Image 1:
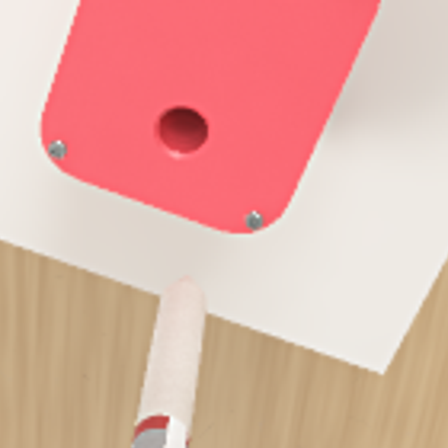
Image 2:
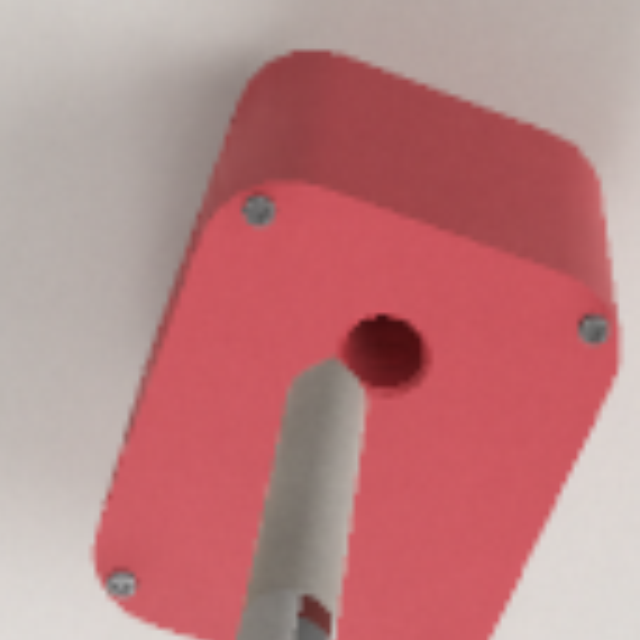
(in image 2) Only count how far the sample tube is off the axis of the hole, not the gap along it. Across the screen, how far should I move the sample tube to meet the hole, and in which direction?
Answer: 5.8 mm to the right

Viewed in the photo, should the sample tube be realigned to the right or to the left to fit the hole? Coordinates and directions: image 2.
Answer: Right

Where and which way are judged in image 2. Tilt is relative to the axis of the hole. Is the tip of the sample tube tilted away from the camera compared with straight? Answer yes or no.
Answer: no

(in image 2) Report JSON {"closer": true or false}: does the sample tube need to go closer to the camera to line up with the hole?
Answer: {"closer": false}

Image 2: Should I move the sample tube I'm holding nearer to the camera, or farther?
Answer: I should move it farther.
